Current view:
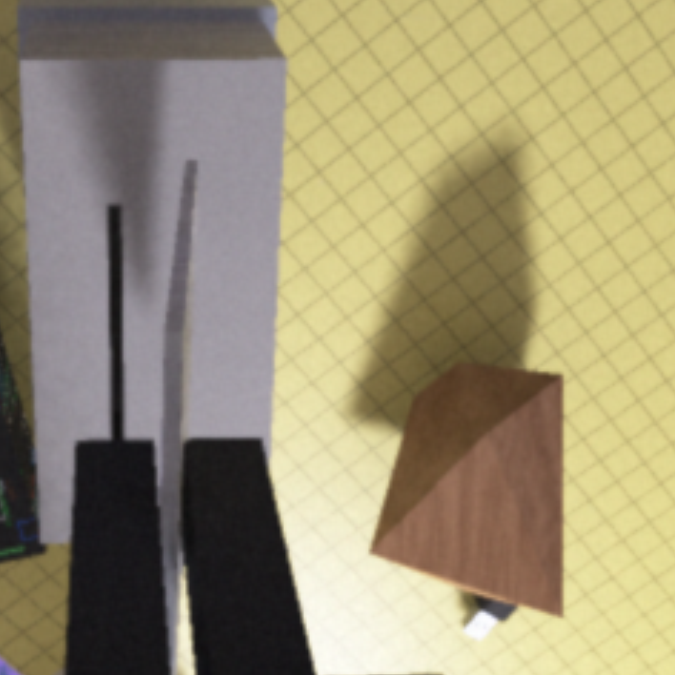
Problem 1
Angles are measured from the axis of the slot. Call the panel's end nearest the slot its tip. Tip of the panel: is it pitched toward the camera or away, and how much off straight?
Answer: Away, 4°
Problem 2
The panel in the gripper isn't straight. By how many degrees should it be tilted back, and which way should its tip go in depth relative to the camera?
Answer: 4°, tip toward the camera
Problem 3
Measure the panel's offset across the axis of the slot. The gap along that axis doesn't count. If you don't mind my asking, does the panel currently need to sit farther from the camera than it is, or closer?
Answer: farther
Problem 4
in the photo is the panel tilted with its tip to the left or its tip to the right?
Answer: right
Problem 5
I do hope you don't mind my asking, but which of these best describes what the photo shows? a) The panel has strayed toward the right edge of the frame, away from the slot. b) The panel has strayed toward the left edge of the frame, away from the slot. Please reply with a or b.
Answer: a
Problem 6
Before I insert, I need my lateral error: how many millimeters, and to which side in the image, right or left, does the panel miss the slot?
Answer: 14 mm, right
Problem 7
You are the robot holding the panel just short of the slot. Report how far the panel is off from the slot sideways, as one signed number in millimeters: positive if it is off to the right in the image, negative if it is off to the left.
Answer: +14 mm
